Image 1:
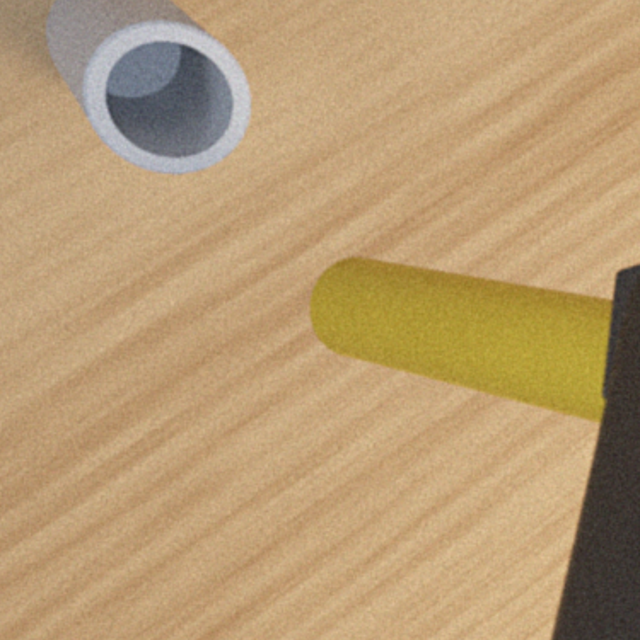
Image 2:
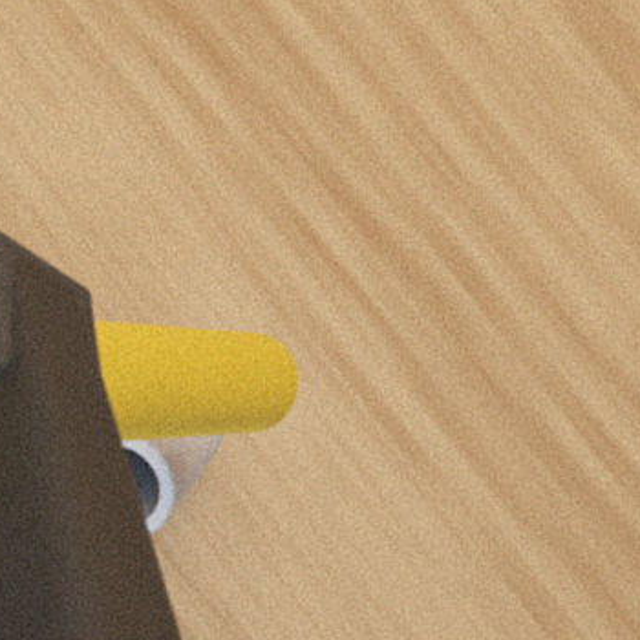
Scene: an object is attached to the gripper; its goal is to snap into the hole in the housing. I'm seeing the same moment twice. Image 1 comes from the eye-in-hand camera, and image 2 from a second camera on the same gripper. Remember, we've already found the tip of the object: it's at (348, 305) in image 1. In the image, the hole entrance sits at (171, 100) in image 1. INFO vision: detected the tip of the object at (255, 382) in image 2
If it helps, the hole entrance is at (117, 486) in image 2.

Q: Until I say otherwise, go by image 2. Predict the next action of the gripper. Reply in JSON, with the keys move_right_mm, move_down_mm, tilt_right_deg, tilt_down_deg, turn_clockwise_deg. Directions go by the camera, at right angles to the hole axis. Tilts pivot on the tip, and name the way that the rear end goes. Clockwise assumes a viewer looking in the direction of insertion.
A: {"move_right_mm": -21.3, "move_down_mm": 22.7, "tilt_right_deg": 16, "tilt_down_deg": 13, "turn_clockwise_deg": 0}
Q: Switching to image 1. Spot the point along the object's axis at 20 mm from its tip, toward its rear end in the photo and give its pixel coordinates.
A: (441, 325)
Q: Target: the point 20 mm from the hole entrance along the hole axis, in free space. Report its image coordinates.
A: (211, 147)
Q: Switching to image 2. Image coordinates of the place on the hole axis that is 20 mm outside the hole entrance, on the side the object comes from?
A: (73, 535)
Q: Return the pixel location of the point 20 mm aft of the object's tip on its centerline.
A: (182, 382)
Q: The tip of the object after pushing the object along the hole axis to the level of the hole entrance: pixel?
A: (267, 366)
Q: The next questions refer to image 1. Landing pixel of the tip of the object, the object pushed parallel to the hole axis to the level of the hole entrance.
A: (329, 283)
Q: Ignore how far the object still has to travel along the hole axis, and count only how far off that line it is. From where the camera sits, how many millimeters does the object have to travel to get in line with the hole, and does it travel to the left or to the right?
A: 13 mm, to the left
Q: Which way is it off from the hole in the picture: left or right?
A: Right
